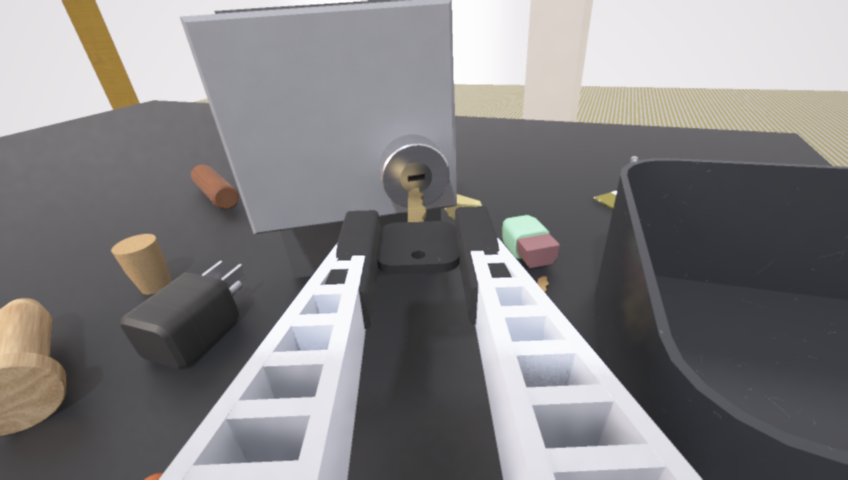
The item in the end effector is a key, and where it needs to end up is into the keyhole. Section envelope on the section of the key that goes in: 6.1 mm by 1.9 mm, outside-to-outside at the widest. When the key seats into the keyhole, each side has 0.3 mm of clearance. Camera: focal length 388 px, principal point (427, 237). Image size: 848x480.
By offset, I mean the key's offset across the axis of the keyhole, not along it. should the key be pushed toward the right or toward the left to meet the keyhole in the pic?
toward the right

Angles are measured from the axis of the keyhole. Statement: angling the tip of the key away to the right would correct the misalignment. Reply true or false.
false

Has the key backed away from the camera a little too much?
Yes

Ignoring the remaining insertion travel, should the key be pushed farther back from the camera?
No.

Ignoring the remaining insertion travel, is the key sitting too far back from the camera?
Yes.
